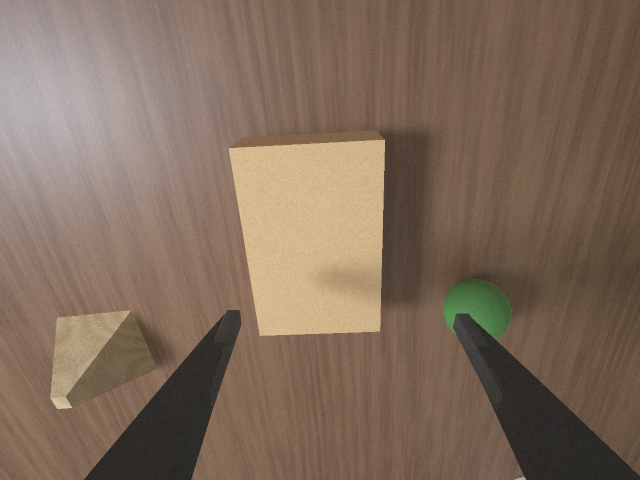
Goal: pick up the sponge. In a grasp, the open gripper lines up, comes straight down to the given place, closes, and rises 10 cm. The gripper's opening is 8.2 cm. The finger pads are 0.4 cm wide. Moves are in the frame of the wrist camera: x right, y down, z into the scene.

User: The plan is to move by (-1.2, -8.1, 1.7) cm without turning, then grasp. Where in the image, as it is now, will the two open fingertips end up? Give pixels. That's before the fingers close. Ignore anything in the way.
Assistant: (222, 123) and (411, 125)

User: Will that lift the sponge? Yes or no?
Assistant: No

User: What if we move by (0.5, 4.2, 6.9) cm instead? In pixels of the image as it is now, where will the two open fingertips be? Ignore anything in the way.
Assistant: (276, 361) and (415, 364)

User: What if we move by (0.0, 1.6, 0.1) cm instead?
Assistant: (241, 357) and (452, 360)

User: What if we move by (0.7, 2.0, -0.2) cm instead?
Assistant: (258, 370) and (474, 373)

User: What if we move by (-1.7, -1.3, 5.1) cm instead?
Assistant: (231, 271) and (384, 273)

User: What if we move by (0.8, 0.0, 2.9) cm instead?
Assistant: (271, 303) and (445, 305)

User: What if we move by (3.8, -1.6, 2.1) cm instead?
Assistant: (336, 271) and (519, 274)

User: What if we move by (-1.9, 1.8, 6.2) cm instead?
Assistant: (232, 323) and (376, 325)
